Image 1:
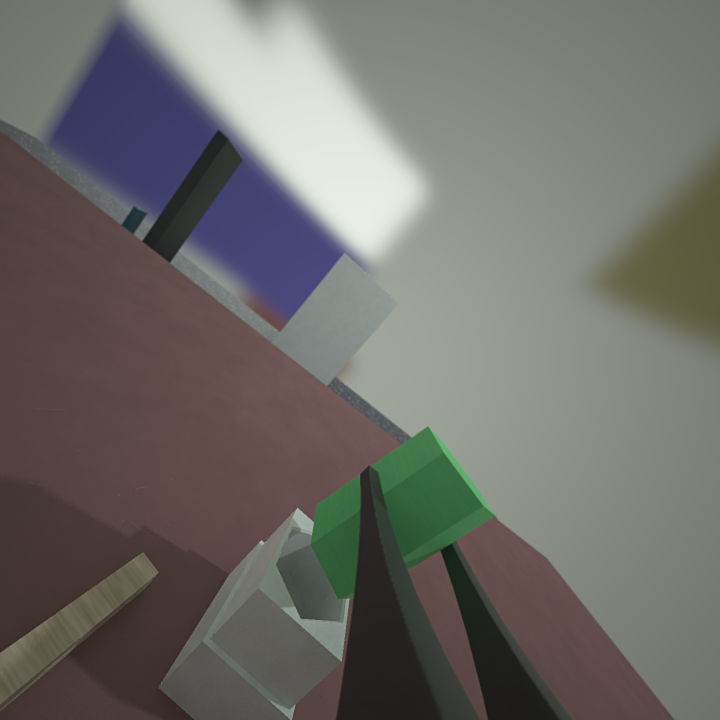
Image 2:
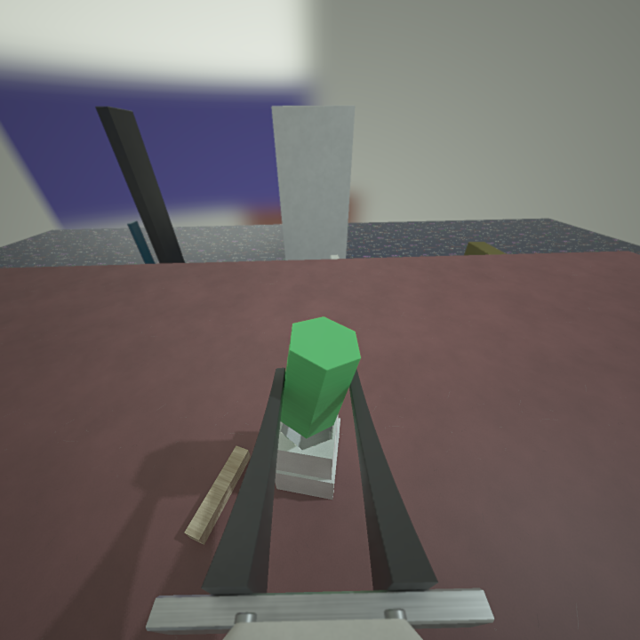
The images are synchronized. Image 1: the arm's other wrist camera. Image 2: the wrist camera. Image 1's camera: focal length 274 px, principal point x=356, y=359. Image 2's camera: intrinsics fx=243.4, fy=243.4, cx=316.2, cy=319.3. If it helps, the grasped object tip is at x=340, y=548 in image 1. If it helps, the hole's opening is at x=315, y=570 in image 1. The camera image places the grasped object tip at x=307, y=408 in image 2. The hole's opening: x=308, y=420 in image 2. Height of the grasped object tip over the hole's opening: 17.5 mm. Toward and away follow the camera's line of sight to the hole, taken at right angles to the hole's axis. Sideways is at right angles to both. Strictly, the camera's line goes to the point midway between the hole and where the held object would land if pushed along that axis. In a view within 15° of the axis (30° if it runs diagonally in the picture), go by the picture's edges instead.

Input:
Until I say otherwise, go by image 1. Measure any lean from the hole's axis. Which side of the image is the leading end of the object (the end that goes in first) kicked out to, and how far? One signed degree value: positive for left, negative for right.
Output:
9.6°

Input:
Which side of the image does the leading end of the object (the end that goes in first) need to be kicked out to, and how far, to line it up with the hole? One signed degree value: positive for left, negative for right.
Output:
-9.6°

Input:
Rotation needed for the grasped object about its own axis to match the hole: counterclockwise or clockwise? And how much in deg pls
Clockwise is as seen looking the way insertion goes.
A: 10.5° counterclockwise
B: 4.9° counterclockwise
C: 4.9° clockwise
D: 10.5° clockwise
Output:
D

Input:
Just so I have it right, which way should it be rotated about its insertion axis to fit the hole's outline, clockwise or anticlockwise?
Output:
Clockwise

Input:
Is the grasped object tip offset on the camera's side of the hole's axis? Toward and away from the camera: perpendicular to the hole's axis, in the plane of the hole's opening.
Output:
yes

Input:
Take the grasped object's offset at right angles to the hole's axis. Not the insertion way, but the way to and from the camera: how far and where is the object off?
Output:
1.7 mm too close to the camera

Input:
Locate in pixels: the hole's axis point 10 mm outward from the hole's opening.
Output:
x=329, y=556

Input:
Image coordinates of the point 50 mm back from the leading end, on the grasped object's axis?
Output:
x=433, y=485

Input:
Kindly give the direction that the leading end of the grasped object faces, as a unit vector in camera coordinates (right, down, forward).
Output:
[-0.78, 0.61, 0.13]

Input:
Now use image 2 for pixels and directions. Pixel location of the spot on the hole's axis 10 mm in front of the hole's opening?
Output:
x=307, y=412

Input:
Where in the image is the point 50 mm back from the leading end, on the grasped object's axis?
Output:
x=320, y=357

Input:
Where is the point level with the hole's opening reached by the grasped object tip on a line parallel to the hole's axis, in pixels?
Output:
x=307, y=423

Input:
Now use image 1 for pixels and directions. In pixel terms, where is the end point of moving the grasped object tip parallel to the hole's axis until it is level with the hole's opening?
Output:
x=314, y=574

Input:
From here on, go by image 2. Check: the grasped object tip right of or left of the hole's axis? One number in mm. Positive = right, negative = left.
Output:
-0.2
